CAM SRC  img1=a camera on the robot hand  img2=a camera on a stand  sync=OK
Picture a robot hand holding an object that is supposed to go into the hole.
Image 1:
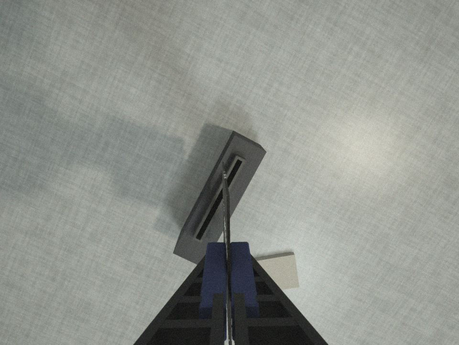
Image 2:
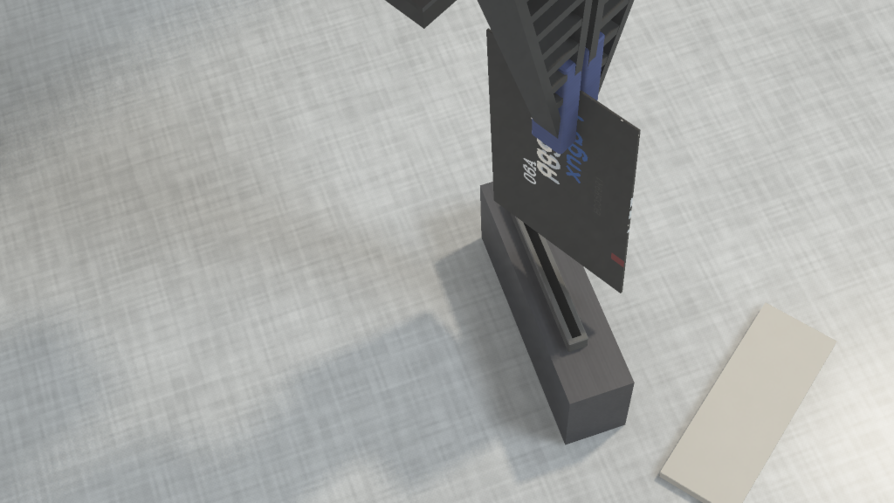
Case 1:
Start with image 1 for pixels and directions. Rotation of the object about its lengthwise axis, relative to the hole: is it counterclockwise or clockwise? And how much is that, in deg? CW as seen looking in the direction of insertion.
Counterclockwise, 28°
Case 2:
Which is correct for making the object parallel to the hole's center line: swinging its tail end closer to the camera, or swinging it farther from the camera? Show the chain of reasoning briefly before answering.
Leading end at (223, 207)
50 mm back along its center line: (226, 238)
If it were straight, that would be at (223, 244)
The difference has a component of 5.7 px closer to the camera
At about 2.18 px/mm, that's 5.7 / 2.18 = 2.6 mm
Its tail end leans asin(2.6 / 50) = 3° that way, so its leading end points farther from the camera
Final answer: Farther
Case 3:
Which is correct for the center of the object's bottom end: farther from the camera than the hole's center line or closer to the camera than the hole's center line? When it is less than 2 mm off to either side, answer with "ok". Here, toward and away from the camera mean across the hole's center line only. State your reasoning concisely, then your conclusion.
Image 1: leading end at (223, 207), hole at (218, 200)
Image 2: leading end at (556, 245), hole at (545, 263)
Let g be the gap along the axis, d the offset away from image 1's camera, and s the offset to the right in image 1
s ≈ 3.3 mm
In image 1 it looks 4.0 mm out along the axis: 0.29 g + 0.96 d - 0.03 s = 4.0
In image 2 it looks 6.2 mm out along the axis: 0.47 g - 0.58 d + 0.66 s = 6.2
Solving: g = 10.1 mm, d = 1.2 mm
Final answer: ok
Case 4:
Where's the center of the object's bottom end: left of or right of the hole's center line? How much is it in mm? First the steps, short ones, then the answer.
Leading end at (223, 207), hole at (218, 200)
Gap along the axis ≈ 10.0 mm
Pushed straight in, it lands at (223, 202)
Its miss has a component of 5.4 px right
Scale that way ≈ 1.64 px/mm
Offset = 5.4 / 1.64 = 3.3 mm
Final answer: Right, 3.3 mm
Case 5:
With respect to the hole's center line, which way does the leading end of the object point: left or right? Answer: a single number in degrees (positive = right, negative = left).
-1
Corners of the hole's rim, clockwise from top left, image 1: (237, 159), (242, 161), (200, 240), (195, 238)
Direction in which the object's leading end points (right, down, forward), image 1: [-0.04, -0.16, 0.99]
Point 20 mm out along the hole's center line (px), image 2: (547, 234)
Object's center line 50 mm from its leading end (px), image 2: (559, 155)
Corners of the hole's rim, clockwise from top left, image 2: (512, 196), (521, 193), (581, 335), (572, 338)
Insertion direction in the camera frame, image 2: [0.04, 0.48, 0.88]
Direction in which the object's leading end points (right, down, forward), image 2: [0.05, 0.52, 0.85]
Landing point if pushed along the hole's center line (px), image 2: (555, 259)
